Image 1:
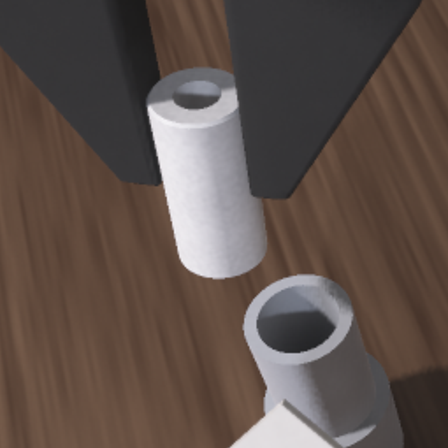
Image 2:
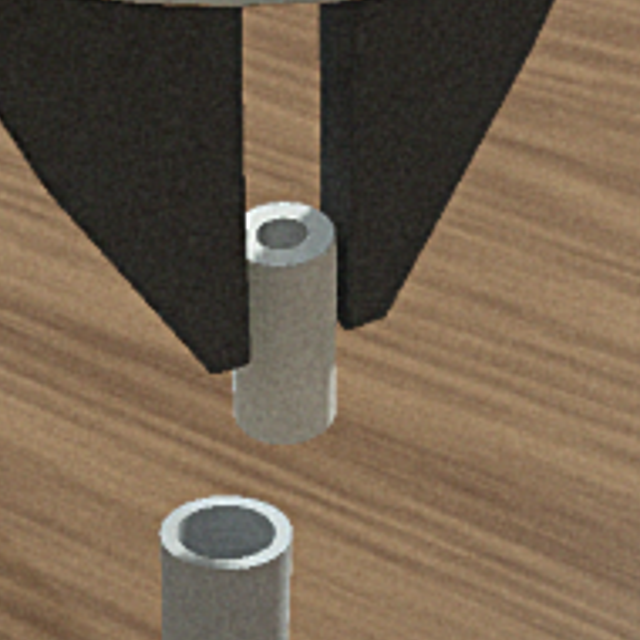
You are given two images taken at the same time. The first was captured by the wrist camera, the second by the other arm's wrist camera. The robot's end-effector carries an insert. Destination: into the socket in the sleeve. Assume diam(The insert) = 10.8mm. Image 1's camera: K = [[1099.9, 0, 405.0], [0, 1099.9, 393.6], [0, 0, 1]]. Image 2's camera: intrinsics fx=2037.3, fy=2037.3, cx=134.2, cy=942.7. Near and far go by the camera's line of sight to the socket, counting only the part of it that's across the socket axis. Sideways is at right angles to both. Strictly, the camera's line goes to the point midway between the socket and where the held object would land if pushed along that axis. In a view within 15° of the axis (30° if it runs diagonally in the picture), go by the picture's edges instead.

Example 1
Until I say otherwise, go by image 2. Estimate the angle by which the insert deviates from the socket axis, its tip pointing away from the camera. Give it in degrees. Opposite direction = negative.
10

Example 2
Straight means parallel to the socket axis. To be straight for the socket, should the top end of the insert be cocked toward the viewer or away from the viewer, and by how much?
Away from the viewer, 10°

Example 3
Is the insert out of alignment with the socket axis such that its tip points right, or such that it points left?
right

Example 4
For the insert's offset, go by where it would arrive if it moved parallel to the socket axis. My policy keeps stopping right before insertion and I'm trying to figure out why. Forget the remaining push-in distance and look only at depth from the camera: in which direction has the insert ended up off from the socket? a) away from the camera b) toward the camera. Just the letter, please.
a
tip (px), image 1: x=223, y=247
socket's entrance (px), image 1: x=297, y=318
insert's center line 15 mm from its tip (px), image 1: x=206, y=148
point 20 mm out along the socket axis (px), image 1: x=260, y=216
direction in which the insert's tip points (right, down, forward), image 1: [0.00, 0.64, 0.77]
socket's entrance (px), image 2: x=226, y=531
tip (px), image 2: x=284, y=411
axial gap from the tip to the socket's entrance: 13.6 mm
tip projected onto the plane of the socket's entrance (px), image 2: x=281, y=520
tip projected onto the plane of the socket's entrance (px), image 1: x=251, y=313

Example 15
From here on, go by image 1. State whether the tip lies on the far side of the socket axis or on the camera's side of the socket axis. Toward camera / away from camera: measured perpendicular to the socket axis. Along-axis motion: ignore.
far side

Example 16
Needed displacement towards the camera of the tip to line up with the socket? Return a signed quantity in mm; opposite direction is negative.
3.7
